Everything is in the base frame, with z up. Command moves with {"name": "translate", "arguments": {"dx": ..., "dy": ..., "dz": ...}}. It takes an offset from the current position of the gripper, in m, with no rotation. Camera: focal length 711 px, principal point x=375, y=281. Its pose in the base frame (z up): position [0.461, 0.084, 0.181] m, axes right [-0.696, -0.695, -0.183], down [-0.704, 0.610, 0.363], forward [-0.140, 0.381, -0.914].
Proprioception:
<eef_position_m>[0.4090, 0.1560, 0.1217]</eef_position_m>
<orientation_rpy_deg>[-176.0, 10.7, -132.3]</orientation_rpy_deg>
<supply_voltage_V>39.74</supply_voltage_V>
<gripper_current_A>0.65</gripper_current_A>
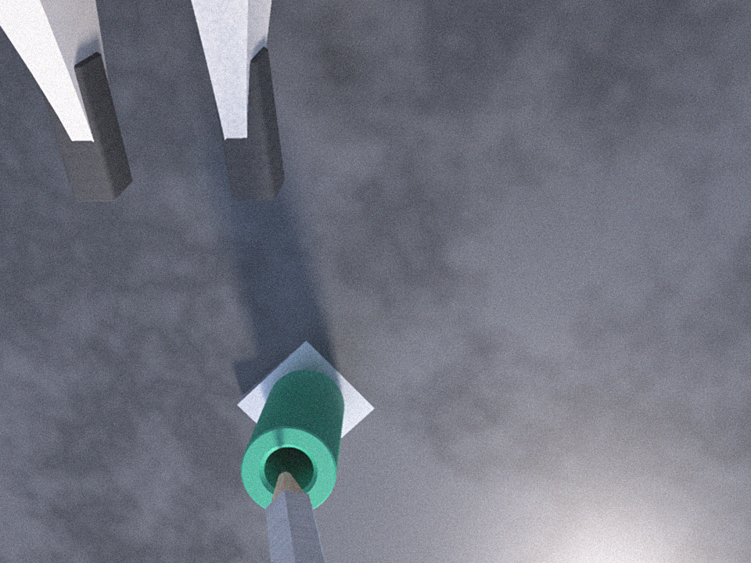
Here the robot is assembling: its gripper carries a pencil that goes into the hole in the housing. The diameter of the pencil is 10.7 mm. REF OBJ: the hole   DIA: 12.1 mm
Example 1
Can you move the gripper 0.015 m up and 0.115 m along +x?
{"name": "translate", "arguments": {"dx": 0.1150, "dy": 0.0000, "dz": 0.0150}}
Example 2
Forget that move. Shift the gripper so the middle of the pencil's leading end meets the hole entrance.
{"name": "translate", "arguments": {"dx": -0.0017, "dy": 0.0007, "dz": -0.0012}}
